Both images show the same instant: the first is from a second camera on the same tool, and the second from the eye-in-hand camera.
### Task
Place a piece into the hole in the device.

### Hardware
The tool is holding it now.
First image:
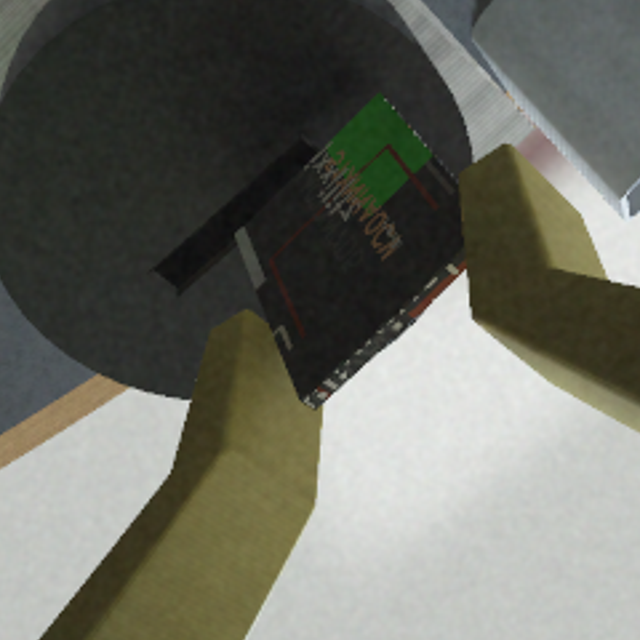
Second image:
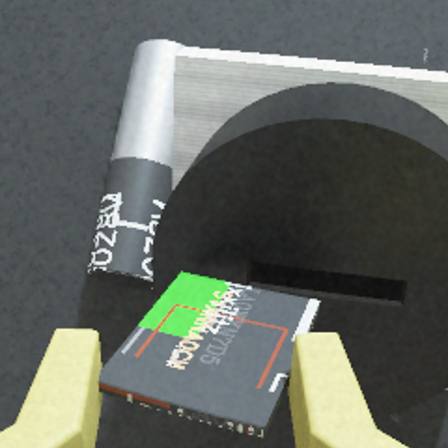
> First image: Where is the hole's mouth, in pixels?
[237, 219]
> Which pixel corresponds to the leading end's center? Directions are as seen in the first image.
[311, 169]
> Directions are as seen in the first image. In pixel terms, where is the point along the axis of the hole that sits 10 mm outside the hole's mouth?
[245, 264]
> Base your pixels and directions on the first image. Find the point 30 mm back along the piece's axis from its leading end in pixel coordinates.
[394, 308]
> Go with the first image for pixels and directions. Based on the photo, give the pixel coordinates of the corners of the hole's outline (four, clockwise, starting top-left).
[153, 273], [302, 141], [325, 161], [177, 291]
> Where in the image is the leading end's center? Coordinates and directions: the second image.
[249, 291]
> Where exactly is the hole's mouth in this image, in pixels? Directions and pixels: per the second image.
[325, 284]
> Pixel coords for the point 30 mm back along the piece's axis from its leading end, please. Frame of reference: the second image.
[181, 401]
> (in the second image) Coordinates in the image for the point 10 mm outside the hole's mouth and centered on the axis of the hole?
[318, 318]
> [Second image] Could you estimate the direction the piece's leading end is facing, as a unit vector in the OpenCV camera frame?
[0.33, -0.25, 0.91]
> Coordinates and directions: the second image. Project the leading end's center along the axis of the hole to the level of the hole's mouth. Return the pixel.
[254, 277]
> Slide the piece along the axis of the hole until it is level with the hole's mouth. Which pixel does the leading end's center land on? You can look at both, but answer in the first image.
[306, 152]
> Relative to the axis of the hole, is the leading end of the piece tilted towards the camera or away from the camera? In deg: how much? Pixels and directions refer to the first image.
Away, 1 degree
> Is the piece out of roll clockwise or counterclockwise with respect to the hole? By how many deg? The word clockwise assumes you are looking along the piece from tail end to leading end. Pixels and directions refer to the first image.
0 degrees
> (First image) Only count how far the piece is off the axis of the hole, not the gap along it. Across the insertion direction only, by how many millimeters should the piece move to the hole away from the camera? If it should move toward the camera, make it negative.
+7.2 mm
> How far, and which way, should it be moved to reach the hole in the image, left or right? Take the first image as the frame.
10.0 mm left
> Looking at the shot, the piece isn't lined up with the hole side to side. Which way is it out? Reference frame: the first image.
Right
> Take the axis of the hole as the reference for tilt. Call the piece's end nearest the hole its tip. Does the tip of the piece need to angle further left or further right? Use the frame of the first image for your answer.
Further right
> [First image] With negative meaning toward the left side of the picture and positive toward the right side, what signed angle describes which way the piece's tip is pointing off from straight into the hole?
-6°
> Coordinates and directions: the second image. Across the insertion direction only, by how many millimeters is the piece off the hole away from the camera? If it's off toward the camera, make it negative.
+2.5 mm
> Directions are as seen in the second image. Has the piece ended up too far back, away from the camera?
Yes
